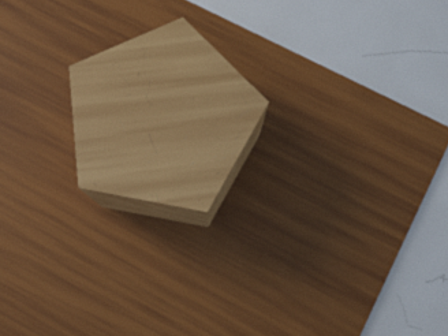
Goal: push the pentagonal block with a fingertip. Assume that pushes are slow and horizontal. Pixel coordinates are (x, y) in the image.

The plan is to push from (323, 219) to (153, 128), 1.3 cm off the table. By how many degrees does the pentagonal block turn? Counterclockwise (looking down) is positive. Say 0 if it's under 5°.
0
